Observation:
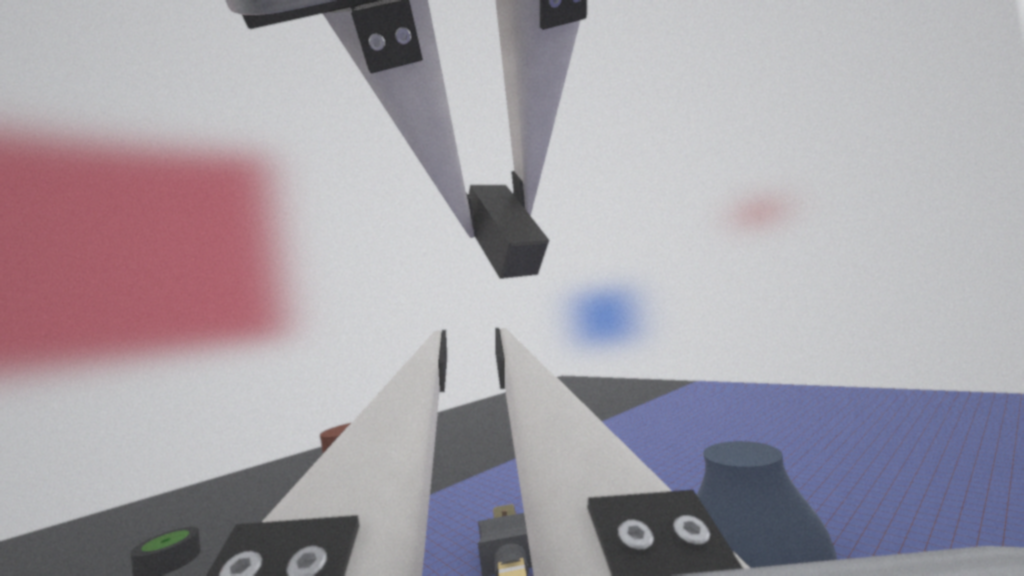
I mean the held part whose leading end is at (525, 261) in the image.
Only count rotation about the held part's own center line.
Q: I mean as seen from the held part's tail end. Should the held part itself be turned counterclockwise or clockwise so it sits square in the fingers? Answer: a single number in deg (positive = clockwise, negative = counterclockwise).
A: 20
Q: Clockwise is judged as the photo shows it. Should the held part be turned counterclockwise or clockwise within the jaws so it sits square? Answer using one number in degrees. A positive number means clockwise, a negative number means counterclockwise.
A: -20
